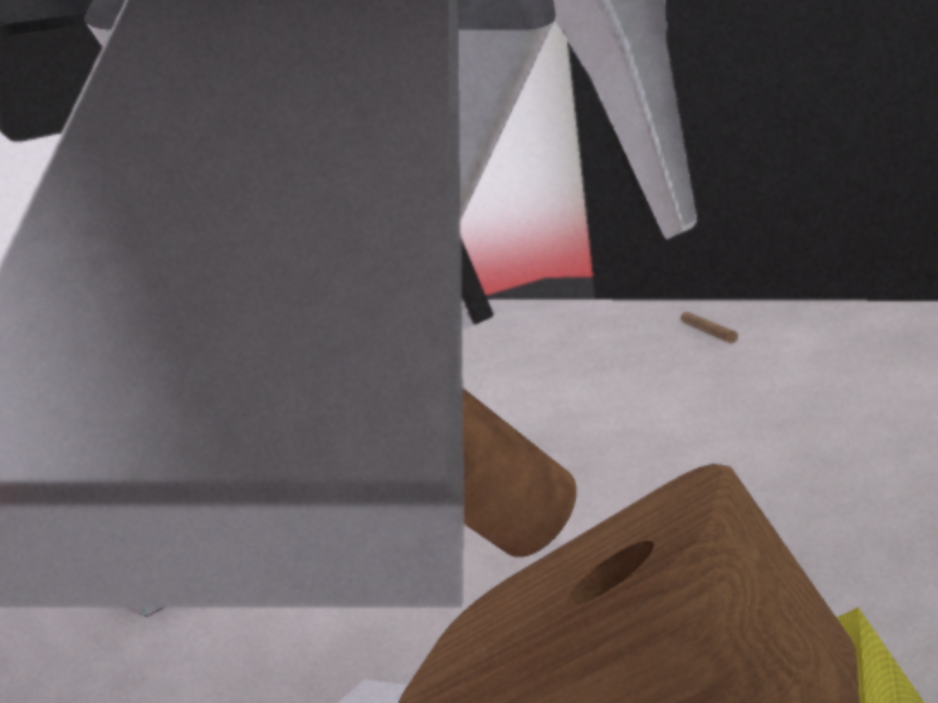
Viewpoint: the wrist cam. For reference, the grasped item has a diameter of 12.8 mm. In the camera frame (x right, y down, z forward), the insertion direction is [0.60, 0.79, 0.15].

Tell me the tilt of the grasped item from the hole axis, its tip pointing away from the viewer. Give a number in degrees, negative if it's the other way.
+28
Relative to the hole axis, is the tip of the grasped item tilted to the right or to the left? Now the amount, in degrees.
Right, 13 degrees
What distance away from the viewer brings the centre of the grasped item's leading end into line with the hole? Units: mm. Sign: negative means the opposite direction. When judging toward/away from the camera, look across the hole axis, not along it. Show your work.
Tip at (536, 511), hole at (609, 572)
Gap along the axis ≈ 11.5 mm
Pushed straight in, it lands at (590, 584)
Its miss has a component of 2.2 px away from the viewer
Scale that way ≈ 2.06 px/mm
Offset = 2.2 / 2.06 = 1.1 mm
Final answer: -1.1
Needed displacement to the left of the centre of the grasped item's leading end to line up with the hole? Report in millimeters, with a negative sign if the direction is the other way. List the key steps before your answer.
Tip at (536, 511), hole at (609, 572)
Gap along the axis ≈ 11.5 mm
Pushed straight in, it lands at (590, 584)
Its miss has a component of 22.9 px to the left
Scale that way ≈ 8.03 px/mm
Offset = 22.9 / 8.03 = 2.9 mm
Final answer: -2.9
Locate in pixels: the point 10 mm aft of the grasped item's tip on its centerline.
(481, 471)
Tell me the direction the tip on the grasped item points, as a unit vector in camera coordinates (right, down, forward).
[0.70, 0.46, 0.55]
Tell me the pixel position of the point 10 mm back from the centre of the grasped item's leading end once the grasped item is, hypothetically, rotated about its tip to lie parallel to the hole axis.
(488, 447)
